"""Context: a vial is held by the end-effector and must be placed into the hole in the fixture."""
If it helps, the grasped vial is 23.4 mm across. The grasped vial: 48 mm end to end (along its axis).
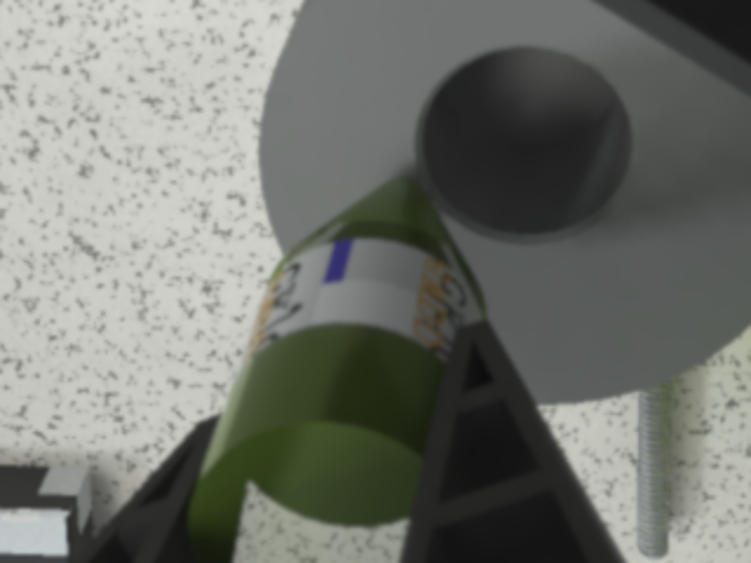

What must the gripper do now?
Shift the vial 0.014 m right and 0.008 m to the near side. Then push it straight in.
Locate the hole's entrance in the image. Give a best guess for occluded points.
[527, 146]
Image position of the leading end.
[401, 197]
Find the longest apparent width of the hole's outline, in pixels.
211
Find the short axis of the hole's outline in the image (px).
187
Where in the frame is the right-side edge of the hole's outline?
[631, 158]
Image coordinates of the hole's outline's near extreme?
[540, 51]
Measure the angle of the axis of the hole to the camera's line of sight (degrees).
31
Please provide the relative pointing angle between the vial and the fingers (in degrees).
2
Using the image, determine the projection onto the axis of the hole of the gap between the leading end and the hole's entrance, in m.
0.001
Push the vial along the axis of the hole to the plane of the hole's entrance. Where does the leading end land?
[402, 191]
